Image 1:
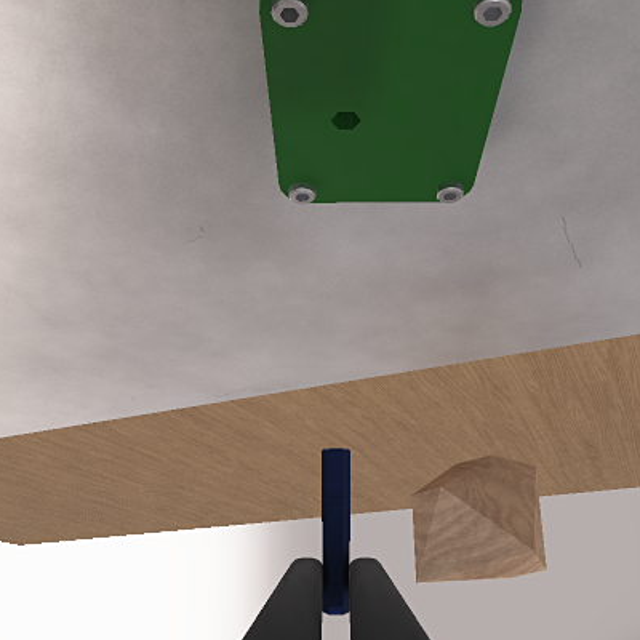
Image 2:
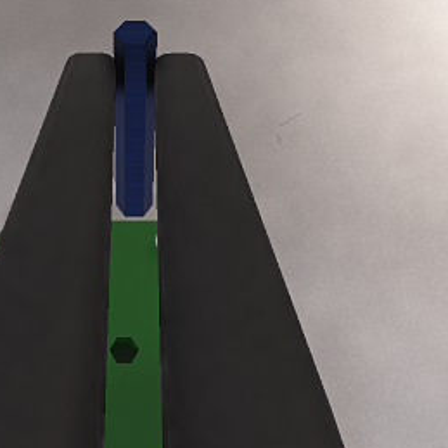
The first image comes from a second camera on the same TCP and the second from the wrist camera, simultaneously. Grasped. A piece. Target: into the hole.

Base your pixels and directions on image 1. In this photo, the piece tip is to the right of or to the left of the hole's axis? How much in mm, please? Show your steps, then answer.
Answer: Tip at (336, 448), hole at (345, 120)
Gap along the axis ≈ 70.8 mm
Pushed straight in, it lands at (334, 129)
Its miss has a component of 11.9 px to the left
Scale that way ≈ 4.69 px/mm
Offset = 11.9 / 4.69 = 2.5 mm
Answer: 2.5 mm left
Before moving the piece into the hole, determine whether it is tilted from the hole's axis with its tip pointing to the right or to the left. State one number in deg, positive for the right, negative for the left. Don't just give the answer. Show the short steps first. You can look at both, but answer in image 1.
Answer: Tip at (336, 448)
30 mm back along its center line: (336, 593)
If it were straight, that would be at (337, 596)
The difference has a component of 1.4 px to the left
At about 4.93 px/mm, that's 1.4 / 4.93 = 0.3 mm
Its tail end leans asin(0.3 / 30) = 1° that way, so its tip points to the right
Answer: +1
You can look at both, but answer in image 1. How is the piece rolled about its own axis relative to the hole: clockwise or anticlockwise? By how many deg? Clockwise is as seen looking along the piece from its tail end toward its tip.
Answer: 0°
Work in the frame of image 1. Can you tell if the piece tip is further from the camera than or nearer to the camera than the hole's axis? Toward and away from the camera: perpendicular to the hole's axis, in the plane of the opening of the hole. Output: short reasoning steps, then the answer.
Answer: Image 1: tip at (336, 448), hole at (345, 120)
Image 2: tip at (134, 206), hole at (124, 350)
Let g be the gap along the axis, d the offset away from image 1's camera, and s the offset to the right in image 1
s ≈ -2.5 mm
In image 1 it looks 58.9 mm out along the axis: 0.81 g + 0.59 d = 58.9
In image 2 it looks 21.4 mm out along the axis: 0.27 g + 0.96 d + 0.05 s = 21.4
Solving: g = 70.9 mm, d = 2.5 mm
Answer: Further
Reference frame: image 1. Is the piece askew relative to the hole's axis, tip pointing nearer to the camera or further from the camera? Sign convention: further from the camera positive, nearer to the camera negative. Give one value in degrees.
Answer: -18
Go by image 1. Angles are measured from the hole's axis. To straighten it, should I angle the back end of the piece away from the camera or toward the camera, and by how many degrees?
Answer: Toward the camera, 18 degrees
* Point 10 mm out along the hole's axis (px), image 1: (346, 164)
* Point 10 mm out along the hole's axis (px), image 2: (123, 336)
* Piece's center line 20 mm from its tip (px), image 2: (134, 110)
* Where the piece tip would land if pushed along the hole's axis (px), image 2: (135, 337)
